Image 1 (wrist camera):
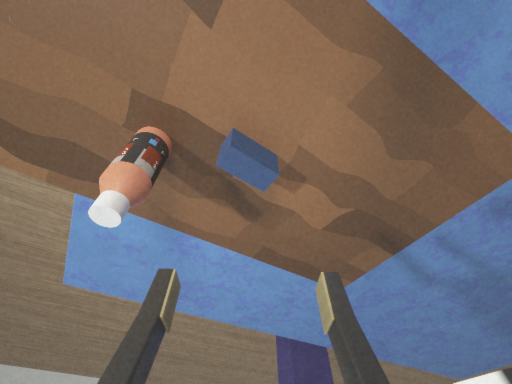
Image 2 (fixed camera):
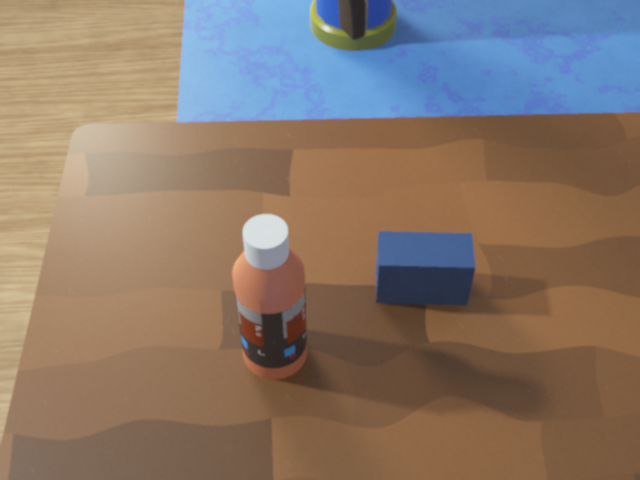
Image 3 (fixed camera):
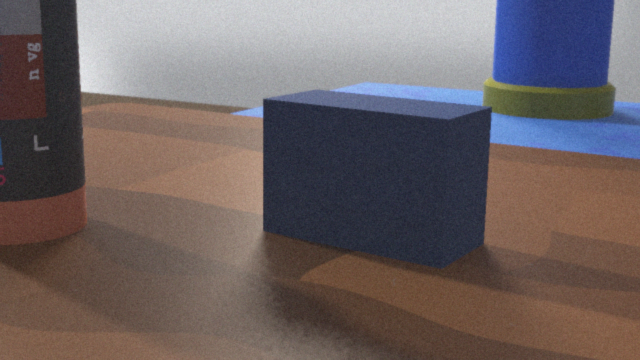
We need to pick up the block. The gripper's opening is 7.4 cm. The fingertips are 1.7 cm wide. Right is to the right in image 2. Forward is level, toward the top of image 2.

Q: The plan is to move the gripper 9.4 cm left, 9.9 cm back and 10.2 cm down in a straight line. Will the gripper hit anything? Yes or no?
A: No
